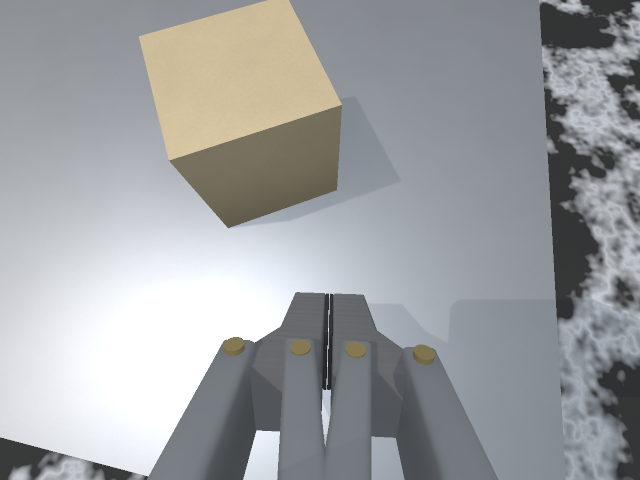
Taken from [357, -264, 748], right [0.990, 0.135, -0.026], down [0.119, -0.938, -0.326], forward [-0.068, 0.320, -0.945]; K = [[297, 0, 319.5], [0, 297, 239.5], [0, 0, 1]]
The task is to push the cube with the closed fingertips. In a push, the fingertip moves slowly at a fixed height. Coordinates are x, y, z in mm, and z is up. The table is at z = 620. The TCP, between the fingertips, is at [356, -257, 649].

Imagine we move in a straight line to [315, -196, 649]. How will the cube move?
It slides, and turns clockwise by about 25° (seen from above).

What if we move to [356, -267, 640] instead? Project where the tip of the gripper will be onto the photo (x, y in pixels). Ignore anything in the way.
[325, 352]

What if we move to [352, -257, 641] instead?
[317, 321]
